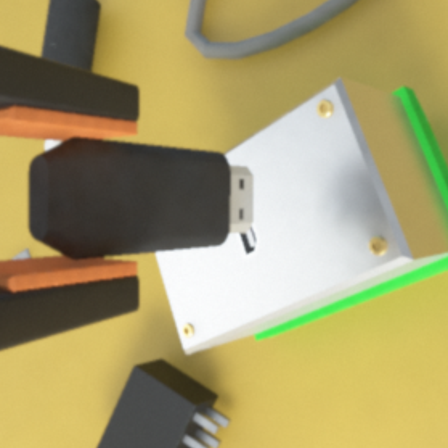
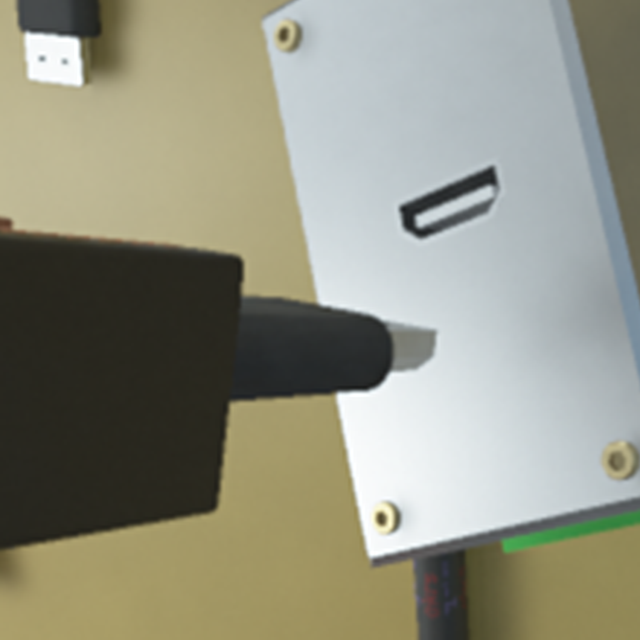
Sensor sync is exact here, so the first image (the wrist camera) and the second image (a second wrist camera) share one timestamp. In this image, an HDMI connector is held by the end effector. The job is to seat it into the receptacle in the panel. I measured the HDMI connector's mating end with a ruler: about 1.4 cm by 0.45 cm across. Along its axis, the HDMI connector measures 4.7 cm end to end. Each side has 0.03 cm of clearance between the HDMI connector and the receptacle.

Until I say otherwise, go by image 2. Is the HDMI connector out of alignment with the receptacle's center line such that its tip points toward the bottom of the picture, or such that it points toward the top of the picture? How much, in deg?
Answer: up, 1.1°
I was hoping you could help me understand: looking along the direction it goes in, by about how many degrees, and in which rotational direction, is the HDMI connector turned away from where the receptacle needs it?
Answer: 23.9° clockwise
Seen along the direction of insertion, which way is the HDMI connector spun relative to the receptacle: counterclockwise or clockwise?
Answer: It's spun clockwise.
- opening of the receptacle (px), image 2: (449,206)
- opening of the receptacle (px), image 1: (244,225)
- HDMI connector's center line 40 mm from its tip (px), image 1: (82,198)
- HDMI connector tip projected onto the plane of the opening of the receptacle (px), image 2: (478,342)
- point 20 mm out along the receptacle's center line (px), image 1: (185,228)
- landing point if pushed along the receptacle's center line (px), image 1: (292,199)
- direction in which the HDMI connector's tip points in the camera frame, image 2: [0.56, -0.02, 0.83]
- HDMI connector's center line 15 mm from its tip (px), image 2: (277,343)
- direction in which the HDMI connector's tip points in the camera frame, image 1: [0.54, 0.01, 0.84]
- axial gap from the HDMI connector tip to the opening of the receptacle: 16.9 mm
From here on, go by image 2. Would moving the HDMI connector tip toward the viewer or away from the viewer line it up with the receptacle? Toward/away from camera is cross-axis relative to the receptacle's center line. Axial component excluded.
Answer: away
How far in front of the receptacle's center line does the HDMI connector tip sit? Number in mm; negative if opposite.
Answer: +5.7
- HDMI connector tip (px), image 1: (246,199)
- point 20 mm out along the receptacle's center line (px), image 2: (332,187)
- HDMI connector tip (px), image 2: (382,341)
